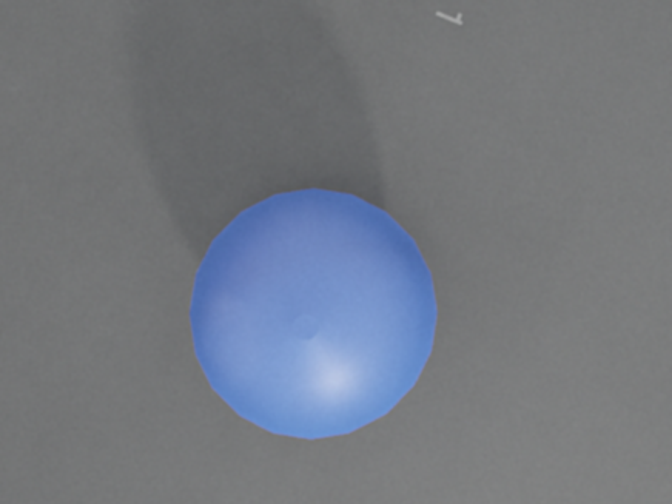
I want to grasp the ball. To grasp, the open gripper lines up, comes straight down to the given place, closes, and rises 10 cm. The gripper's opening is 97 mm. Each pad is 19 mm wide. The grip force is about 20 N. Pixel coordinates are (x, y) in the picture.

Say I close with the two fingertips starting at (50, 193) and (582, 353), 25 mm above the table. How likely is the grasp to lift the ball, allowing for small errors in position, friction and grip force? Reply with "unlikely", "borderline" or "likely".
likely
